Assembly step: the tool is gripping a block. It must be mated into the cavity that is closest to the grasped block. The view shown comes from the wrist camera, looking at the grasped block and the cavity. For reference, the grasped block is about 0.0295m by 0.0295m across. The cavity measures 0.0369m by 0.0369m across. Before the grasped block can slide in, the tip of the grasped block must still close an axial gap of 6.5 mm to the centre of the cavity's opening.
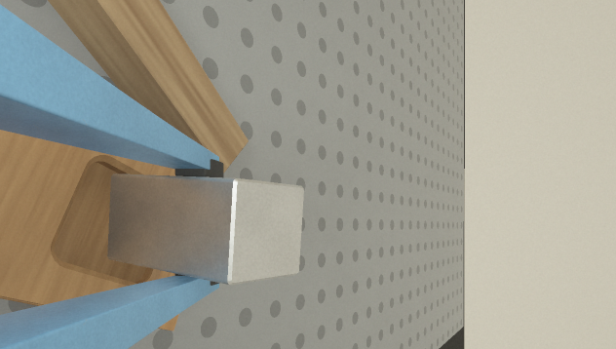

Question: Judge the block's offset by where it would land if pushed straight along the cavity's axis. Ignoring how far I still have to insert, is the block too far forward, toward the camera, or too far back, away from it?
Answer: It's too far back.
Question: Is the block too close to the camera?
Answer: No.
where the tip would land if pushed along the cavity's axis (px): [138, 217]
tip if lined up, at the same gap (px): [137, 225]
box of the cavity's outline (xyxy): [52, 155, 181, 286]
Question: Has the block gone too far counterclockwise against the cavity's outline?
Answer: Yes
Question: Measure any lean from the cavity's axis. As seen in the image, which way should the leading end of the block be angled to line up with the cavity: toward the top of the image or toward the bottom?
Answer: bottom
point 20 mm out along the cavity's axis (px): [164, 225]
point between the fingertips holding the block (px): [210, 222]
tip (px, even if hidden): [149, 217]
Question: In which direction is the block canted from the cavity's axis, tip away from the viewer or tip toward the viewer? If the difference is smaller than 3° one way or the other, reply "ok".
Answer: away
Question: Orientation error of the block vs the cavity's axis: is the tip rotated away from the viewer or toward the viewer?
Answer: away
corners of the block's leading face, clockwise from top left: [112, 175], [185, 182], [181, 252], [108, 257]
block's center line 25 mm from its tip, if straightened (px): [199, 217]
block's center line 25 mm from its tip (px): [194, 222]
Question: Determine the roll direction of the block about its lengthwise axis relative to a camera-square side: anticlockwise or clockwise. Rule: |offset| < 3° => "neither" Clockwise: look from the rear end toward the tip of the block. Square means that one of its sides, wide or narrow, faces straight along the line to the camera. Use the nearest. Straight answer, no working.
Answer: anticlockwise
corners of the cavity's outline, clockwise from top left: [97, 155], [181, 200], [150, 286], [52, 257]
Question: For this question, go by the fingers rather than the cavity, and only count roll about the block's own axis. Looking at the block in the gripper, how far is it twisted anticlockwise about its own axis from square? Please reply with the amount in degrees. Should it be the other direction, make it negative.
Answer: 0
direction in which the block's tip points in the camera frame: [-0.87, -0.08, 0.48]
